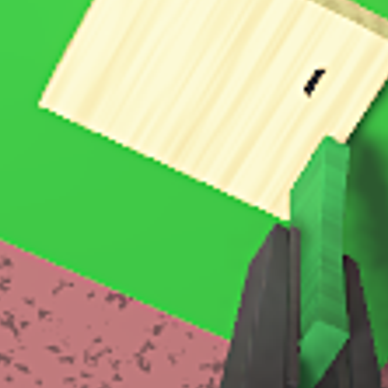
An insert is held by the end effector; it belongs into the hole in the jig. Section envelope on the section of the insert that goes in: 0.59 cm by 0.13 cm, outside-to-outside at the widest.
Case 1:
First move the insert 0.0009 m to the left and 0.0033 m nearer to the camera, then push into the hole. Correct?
No. Swing the insert's back end 2 degrees to the right, pivoting on its tip. Then make that move, and push it straight in.
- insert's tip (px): (320, 146)
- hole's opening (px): (313, 81)
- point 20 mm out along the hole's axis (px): (314, 146)
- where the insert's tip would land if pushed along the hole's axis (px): (319, 99)
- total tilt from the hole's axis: 3 degrees
